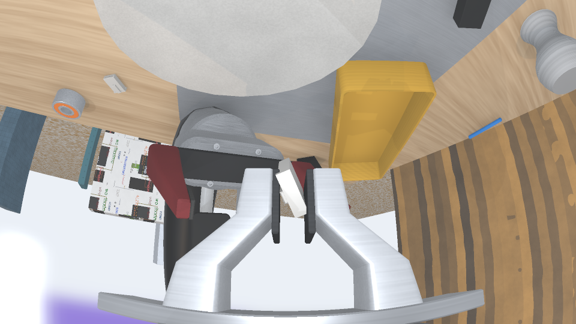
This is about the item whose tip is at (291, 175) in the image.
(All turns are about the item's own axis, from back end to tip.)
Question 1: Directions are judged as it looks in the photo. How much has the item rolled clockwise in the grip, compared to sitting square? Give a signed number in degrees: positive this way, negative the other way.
-23
